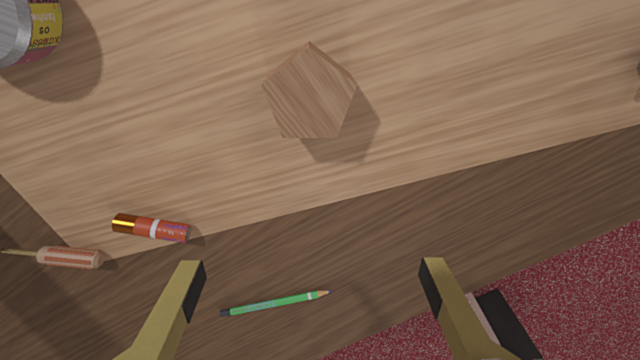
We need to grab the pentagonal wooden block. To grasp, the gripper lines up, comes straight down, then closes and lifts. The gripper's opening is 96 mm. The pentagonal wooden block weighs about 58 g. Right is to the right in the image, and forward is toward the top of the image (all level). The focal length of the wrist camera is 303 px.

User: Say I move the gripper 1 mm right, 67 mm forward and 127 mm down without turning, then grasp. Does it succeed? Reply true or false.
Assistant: false

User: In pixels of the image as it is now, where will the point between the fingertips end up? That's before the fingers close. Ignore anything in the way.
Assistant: [313, 62]
